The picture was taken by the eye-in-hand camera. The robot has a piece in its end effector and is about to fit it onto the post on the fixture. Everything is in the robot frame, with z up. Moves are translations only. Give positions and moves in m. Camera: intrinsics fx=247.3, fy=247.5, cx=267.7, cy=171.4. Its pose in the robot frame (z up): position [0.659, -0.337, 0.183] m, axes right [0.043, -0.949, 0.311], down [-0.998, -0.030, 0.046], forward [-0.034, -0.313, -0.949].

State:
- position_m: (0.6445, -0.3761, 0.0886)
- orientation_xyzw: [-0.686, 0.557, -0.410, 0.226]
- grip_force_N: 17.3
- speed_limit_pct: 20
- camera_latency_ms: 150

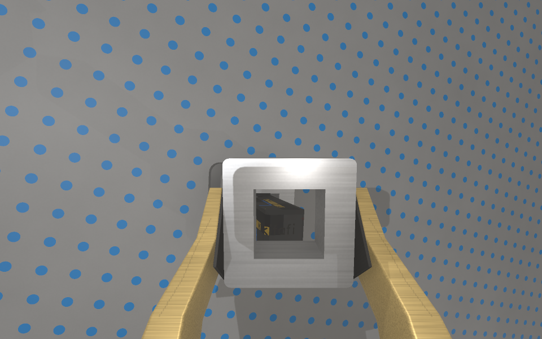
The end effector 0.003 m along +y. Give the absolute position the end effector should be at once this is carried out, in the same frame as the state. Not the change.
(0.6445, -0.3731, 0.0886)
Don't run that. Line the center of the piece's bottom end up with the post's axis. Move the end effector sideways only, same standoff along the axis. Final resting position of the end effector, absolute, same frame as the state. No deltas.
(0.6328, -0.3809, 0.0886)
